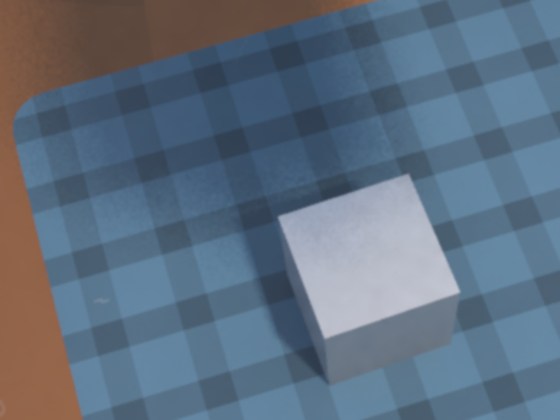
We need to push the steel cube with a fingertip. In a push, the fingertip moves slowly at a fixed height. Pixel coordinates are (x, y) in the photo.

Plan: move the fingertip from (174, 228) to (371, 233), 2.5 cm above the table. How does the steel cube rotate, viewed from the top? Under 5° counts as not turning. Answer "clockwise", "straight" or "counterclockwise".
clockwise
